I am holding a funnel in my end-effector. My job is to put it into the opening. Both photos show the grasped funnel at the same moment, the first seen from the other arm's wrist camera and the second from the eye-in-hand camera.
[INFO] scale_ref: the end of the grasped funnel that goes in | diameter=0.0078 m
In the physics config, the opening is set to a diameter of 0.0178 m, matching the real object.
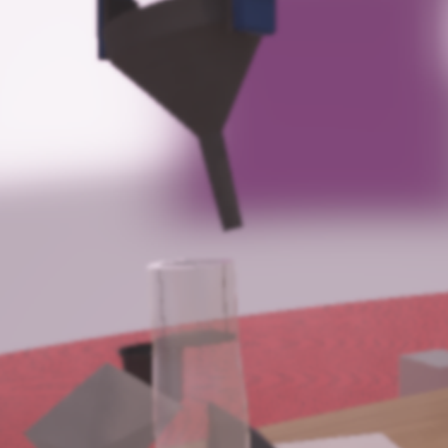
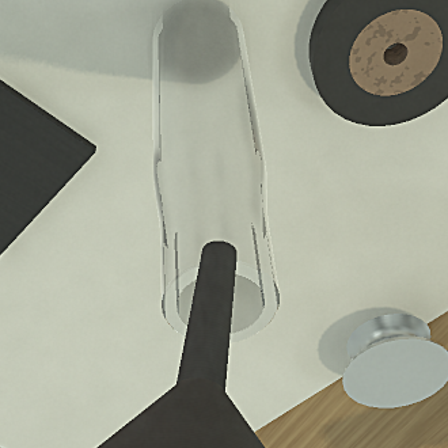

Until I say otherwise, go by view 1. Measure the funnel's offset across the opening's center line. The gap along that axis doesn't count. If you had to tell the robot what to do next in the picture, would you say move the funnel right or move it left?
I'd say move it left.
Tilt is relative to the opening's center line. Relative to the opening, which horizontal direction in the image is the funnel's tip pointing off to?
Right
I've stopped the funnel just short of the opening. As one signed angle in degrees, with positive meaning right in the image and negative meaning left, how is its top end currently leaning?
-11.3°
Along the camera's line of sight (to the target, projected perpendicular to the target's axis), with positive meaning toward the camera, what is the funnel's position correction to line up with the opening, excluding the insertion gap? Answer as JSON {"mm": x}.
{"mm": 16.9}
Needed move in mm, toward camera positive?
16.9 mm
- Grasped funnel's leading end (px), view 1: (233, 229)
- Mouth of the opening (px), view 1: (191, 262)
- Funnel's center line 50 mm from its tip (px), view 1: (193, 67)
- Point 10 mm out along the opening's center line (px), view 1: (189, 226)
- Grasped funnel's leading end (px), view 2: (219, 252)
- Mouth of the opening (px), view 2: (220, 305)
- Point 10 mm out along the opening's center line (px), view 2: (223, 341)
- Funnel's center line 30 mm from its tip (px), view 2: (199, 396)
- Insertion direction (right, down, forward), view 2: [0.00, -0.75, 0.66]
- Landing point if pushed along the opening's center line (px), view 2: (217, 225)
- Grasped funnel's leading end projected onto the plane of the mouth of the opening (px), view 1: (234, 255)
